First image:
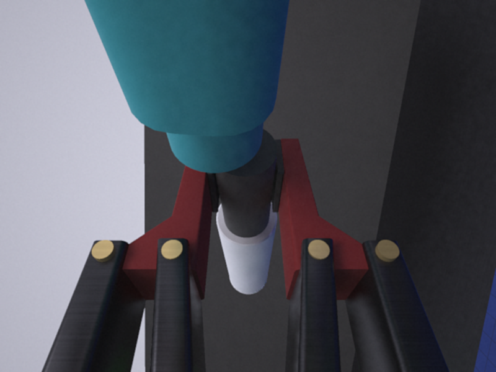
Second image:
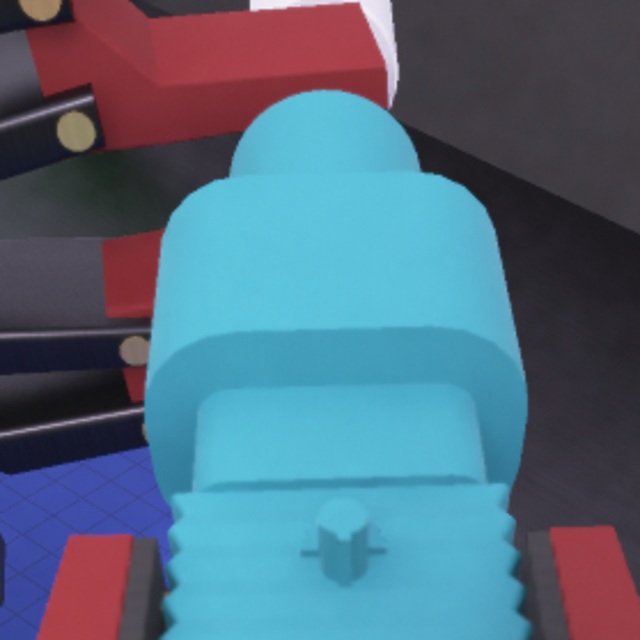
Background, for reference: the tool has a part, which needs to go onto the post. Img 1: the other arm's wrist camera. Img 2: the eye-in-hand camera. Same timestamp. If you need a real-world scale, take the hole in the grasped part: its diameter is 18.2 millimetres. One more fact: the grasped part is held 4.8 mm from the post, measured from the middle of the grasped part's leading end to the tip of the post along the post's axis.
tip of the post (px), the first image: [244, 149]
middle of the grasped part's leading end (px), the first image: [216, 135]
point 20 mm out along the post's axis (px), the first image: [242, 91]
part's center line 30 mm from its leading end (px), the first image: [204, 22]
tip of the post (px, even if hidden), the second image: [324, 222]
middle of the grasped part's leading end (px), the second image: [325, 186]
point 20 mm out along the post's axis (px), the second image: [325, 308]
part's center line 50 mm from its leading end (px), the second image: [338, 459]
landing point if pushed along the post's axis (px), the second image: [325, 168]
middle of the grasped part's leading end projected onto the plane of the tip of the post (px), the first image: [217, 146]
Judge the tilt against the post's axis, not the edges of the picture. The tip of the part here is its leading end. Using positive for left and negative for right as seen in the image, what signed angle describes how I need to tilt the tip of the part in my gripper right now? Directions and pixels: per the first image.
-2°
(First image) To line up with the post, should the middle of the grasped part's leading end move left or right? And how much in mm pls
right, 7 mm
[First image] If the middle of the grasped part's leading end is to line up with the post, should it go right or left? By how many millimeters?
right, 7 mm
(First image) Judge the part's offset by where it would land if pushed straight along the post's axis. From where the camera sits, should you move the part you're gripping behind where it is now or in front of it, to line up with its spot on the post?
In front
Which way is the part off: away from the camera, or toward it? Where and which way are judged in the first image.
away
